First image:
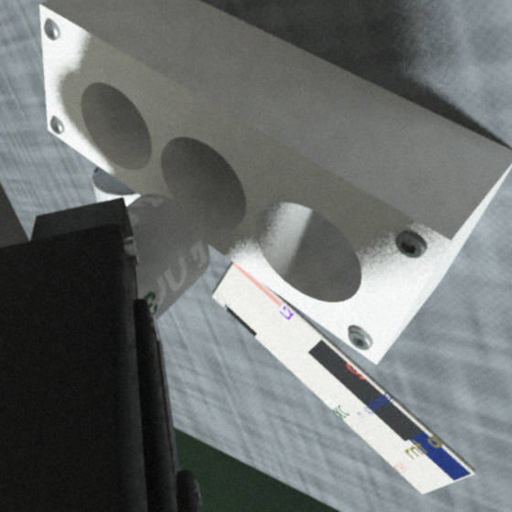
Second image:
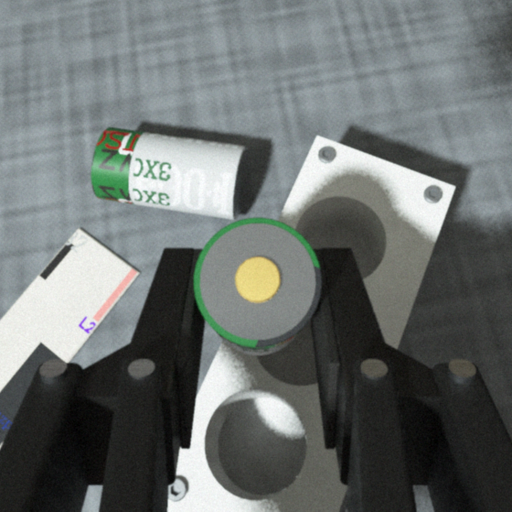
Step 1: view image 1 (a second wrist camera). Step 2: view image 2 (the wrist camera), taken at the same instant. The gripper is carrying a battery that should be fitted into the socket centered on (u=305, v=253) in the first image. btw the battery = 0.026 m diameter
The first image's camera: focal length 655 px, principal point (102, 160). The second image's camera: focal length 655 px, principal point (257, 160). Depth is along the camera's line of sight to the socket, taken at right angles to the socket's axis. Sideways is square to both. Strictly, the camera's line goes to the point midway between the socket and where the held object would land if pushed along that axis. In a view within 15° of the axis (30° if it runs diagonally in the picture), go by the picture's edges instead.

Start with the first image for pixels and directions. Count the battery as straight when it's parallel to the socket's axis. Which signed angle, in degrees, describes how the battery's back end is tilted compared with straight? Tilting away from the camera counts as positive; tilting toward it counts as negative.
-7°

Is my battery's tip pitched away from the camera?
Yes.

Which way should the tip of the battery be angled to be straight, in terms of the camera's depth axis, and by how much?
Toward the camera, 7°

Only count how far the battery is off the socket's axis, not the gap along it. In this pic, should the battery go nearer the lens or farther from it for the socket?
Nearer

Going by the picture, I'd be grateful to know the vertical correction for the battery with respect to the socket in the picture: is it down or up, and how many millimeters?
Down, 25.0 mm

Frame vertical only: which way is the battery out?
Toward the top
